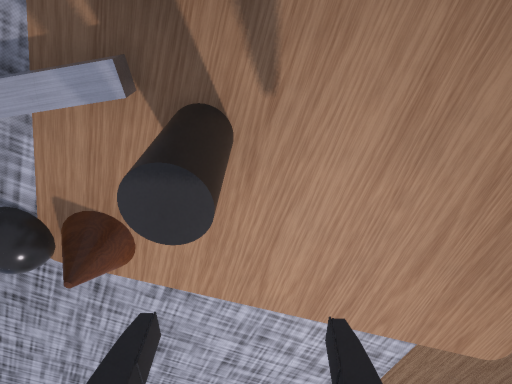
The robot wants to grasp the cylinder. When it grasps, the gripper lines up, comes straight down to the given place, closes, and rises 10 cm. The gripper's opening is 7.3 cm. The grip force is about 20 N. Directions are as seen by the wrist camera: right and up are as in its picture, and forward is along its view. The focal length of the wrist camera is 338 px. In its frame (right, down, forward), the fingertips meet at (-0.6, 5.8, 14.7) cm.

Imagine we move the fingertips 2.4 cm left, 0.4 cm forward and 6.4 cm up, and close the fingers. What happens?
It's held firmly, and lifts cleanly.

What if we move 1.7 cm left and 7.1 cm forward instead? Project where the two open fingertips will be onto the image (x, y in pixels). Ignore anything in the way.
(164, 280) and (277, 283)

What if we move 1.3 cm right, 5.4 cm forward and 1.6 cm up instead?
(207, 261) and (330, 264)
